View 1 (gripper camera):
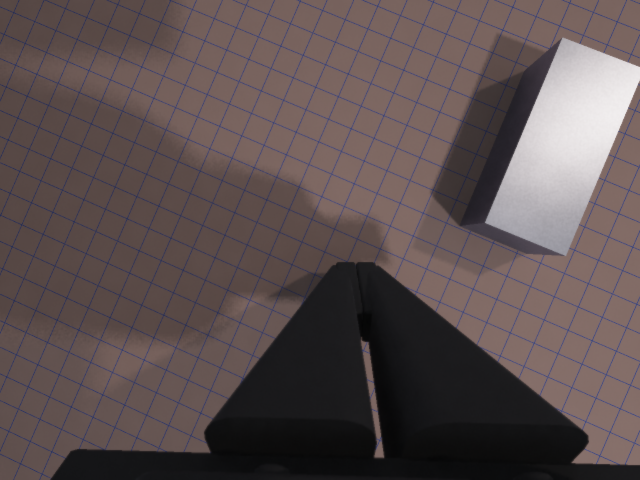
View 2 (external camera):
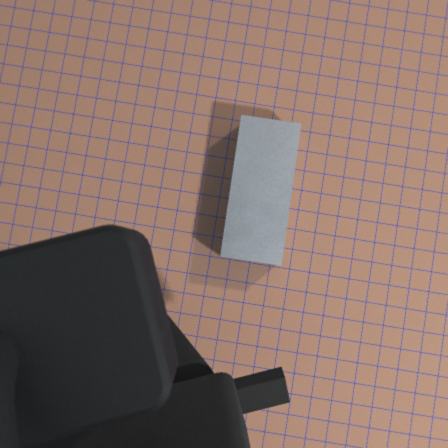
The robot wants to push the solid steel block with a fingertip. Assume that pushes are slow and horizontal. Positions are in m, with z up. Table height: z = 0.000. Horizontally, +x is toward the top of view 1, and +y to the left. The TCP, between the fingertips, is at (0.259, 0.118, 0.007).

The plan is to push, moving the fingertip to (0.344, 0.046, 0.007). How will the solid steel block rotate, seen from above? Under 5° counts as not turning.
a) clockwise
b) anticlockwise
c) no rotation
a

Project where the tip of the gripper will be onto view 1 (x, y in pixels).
(560, 33)

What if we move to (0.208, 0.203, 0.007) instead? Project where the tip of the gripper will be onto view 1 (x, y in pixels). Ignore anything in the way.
(116, 417)

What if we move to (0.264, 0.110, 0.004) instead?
(374, 261)
